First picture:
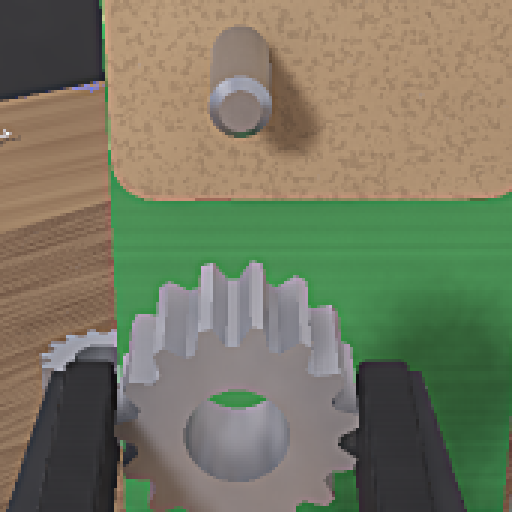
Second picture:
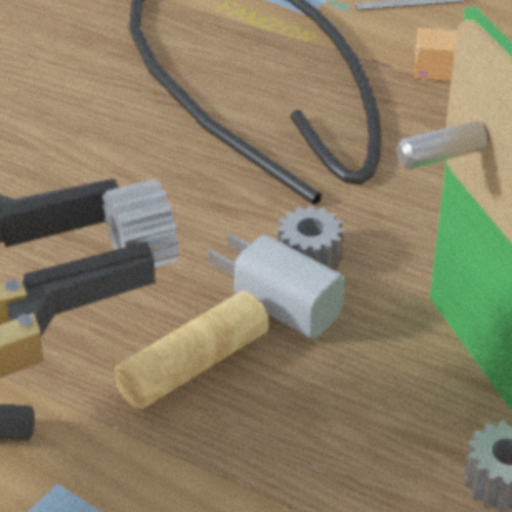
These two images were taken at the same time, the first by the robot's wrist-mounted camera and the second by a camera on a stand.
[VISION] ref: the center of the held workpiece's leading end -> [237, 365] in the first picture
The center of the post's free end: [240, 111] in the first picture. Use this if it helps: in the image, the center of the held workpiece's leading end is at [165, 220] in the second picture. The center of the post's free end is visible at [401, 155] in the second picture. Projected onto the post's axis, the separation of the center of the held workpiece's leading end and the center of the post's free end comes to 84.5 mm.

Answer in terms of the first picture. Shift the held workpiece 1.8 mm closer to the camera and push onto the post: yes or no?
Yes. It's already straight, so go ahead.
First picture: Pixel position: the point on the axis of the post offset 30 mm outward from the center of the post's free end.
[240, 180]
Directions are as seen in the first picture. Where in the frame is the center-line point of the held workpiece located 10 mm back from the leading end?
[237, 407]
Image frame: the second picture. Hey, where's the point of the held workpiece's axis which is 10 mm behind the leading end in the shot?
[135, 228]
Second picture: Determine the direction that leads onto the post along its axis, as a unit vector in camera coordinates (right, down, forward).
[0.94, -0.24, 0.26]
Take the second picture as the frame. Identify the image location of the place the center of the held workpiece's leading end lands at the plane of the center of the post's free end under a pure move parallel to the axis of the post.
[400, 159]
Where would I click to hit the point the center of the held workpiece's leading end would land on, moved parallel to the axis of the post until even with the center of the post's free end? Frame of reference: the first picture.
[238, 121]
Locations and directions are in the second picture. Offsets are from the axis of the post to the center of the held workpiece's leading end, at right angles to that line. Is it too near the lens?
No
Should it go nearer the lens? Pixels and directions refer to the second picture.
Yes
